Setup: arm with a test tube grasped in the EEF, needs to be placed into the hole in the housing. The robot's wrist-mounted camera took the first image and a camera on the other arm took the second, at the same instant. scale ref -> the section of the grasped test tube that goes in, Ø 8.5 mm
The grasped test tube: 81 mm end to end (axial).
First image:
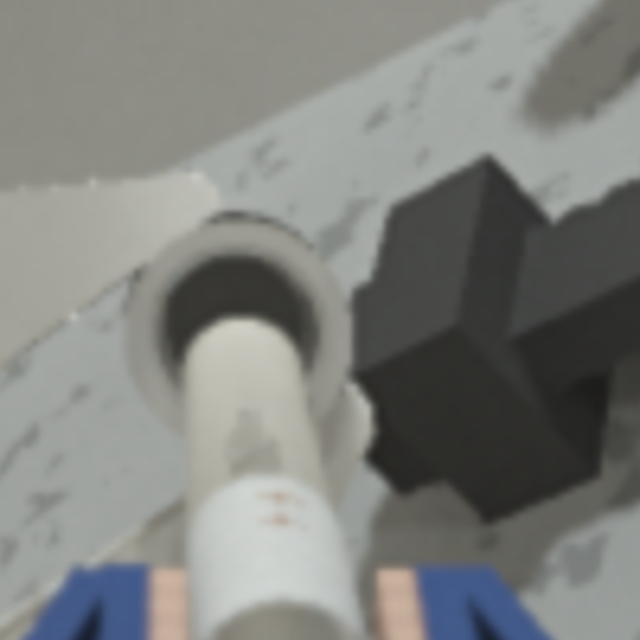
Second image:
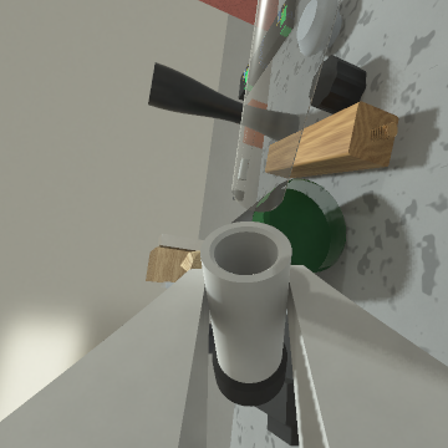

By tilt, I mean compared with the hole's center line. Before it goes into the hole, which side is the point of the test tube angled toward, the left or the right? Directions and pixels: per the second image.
It's angled toward the left.
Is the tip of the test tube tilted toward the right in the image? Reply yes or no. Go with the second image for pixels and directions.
no
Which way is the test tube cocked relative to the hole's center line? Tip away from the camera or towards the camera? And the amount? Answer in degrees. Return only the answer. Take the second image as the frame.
5° away
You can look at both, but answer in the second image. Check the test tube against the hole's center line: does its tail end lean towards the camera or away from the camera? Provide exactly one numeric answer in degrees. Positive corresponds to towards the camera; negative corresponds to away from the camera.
5
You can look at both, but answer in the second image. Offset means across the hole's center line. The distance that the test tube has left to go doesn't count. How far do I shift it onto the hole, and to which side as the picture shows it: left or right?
2.1 mm to the left
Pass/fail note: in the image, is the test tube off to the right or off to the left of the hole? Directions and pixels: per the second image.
Off to the right
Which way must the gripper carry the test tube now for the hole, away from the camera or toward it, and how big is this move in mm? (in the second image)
Away from the camera, 1.3 mm.
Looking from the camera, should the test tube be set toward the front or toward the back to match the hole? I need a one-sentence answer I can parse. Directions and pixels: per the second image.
It should be set toward the back.
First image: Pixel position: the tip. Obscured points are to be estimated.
(241, 375)
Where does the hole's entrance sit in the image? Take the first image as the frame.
(238, 335)
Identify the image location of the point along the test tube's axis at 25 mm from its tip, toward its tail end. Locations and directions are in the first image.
(255, 475)
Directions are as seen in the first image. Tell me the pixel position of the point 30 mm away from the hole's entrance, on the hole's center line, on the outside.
(242, 349)
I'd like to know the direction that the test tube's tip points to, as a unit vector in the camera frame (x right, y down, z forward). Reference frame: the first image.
[0.02, -0.05, 1.00]
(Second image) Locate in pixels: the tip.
(256, 196)
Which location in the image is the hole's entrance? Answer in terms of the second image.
(245, 248)
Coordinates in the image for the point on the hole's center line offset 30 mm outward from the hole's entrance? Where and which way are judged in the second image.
(239, 75)
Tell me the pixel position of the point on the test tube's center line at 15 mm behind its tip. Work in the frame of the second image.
(276, 104)
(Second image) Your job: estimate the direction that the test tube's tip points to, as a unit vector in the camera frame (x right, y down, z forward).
[-0.15, 0.67, 0.72]
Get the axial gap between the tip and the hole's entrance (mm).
12.5
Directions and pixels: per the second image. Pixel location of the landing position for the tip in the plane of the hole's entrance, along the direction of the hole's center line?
(257, 253)
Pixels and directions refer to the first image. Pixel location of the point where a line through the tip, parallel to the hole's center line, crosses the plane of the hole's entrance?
(240, 368)
